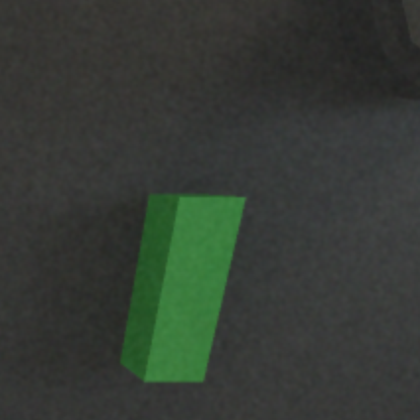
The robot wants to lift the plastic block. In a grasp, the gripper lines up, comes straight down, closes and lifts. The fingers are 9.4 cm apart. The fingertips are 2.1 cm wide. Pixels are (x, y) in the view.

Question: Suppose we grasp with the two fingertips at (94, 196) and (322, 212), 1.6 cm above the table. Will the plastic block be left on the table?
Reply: No
